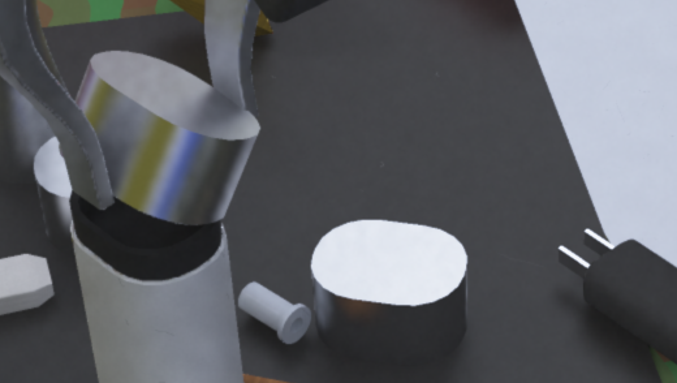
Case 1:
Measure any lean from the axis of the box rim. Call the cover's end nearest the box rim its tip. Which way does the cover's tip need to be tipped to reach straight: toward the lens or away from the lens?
Away from the lens, by 14°.
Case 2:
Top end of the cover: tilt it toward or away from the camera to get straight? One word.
toward
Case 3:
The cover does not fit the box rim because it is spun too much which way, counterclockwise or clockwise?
counterclockwise
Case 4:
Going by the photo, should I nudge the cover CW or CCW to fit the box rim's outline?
Nudge it 13° CW.
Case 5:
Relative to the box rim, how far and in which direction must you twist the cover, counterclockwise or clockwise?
Twist it 13° clockwise.
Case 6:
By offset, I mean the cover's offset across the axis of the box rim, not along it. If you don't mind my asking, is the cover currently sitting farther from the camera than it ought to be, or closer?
closer
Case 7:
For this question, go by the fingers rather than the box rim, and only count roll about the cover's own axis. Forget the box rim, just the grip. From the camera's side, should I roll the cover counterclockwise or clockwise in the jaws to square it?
clockwise
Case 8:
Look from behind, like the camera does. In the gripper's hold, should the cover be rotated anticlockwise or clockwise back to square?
It should be rotated clockwise by 11 degrees.
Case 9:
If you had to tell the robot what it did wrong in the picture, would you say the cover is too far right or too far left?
I'd say it's too far right.
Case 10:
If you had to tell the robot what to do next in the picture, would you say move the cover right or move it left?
I'd say move it left.
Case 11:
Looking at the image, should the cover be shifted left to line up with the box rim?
Yes
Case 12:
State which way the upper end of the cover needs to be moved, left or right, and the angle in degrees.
Left, 27 degrees
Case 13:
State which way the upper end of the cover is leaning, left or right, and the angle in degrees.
Right, 27 degrees
